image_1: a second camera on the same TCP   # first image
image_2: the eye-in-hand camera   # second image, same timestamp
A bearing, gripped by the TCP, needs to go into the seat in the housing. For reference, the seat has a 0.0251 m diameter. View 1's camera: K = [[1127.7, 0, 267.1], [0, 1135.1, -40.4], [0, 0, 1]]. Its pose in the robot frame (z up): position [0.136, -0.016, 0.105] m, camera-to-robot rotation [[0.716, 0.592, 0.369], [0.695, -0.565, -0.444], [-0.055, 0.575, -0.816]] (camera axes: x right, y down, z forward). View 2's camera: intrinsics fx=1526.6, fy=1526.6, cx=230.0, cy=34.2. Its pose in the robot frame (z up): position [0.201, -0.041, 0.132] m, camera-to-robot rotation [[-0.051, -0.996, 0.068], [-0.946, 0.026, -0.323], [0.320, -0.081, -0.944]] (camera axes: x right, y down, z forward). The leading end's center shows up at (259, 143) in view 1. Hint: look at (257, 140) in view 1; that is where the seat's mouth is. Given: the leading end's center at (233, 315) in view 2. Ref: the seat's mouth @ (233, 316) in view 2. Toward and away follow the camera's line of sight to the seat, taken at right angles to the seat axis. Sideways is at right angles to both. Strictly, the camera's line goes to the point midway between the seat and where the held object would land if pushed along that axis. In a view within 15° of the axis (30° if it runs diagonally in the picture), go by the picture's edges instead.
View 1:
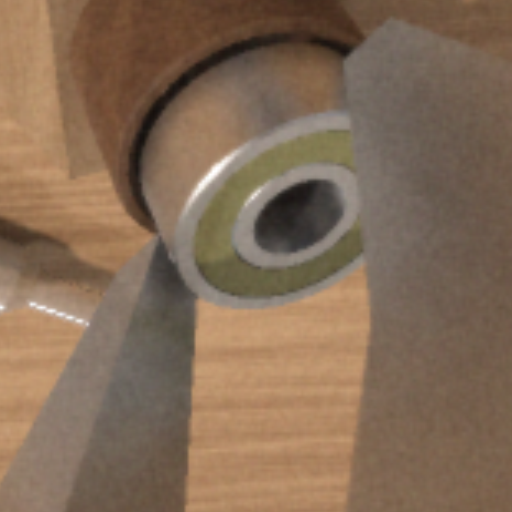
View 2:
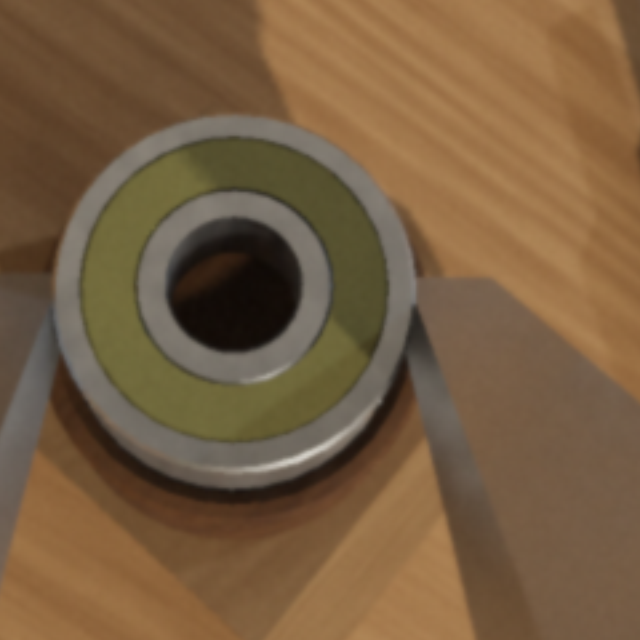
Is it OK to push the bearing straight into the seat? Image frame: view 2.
Yes. It's lined up and straight, so slide it straight in.
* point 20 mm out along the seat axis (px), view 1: (341, 292)
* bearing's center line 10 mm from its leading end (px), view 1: (298, 214)
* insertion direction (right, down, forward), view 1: [-0.37, -0.54, 0.76]
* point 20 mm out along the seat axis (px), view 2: (234, 252)
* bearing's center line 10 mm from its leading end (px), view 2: (233, 285)
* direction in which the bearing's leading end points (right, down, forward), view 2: [0.00, 0.38, 0.93]
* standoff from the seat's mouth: 0.5 mm
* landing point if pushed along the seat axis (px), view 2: (233, 316)
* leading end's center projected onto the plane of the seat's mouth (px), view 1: (257, 140)
